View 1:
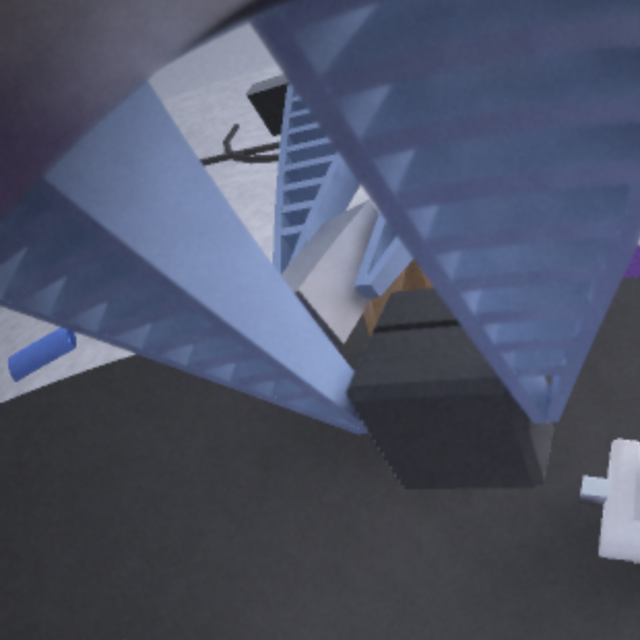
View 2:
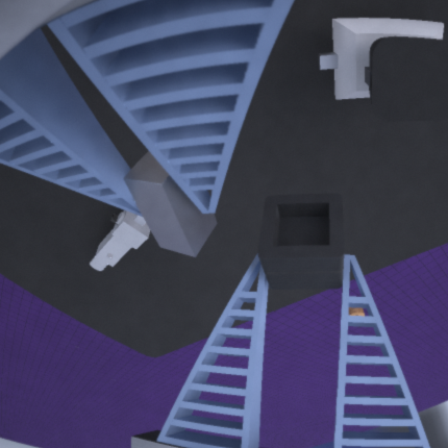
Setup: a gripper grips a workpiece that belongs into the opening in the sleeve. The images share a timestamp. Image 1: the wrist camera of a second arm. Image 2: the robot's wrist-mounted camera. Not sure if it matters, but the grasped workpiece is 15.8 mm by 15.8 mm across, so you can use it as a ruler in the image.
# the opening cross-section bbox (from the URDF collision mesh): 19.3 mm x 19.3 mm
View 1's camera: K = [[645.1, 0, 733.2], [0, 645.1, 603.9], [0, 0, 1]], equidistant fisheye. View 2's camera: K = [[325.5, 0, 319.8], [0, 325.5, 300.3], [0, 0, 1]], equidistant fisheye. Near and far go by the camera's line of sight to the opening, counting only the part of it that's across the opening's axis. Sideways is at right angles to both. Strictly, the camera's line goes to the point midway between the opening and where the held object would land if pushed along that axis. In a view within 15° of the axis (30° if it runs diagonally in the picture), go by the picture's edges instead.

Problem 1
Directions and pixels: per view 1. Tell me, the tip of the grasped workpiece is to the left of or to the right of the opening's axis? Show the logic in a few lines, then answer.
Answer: Tip at (296, 329), opening at (478, 344)
Gap along the axis ≈ 3.4 mm
Pushed straight in, it lands at (290, 341)
Its miss has a component of 173.6 px left
Scale that way ≈ 4.93 px/mm
Offset = 173.6 / 4.93 = 35.2 mm
Answer: Left

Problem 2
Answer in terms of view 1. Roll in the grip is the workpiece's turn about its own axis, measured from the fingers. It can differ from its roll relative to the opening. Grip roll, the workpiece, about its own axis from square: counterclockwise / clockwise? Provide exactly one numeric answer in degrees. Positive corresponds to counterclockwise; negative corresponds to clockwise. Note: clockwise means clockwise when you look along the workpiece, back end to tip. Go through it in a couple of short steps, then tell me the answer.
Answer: Across its tip, its midline runs from (273, 303) to (318, 354)
Square in the fingers, that would run from (281, 300) to (310, 356)
So it's rolled about 18° clockwise
Answer: -18

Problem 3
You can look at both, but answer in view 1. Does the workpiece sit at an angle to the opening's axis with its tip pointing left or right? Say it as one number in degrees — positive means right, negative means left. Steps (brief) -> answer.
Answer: Tip at (296, 329)
30 mm back along its center line: (357, 243)
If it were straight, that would be at (349, 239)
The difference has a component of 8.9 px right
At about 4.0 px/mm, that's 8.9 / 4.0 = 2.2 mm
Its back end leans asin(2.2 / 30) = 4° that way, so its tip points left
Answer: -4

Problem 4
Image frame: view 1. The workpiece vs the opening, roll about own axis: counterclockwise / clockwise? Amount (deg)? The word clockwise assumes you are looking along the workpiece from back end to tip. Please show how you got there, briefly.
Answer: Across its tip, its midline runs from (273, 303) to (318, 354)
Matched to the opening, that would run from (281, 300) to (310, 356)
So it's rolled about 18° clockwise
Answer: Clockwise, 18°
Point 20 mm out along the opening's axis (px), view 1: (502, 277)
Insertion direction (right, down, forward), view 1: [0.00, 0.92, -0.39]
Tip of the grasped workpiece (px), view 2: (188, 235)
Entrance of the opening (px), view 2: (301, 223)
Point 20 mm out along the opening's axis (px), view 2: (296, 182)
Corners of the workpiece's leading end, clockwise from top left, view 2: (182, 215), (217, 223), (195, 257), (160, 247)
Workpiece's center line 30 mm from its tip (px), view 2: (160, 171)
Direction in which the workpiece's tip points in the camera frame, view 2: [-0.02, 0.47, 0.88]
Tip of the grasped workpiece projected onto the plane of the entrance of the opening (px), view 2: (192, 240)
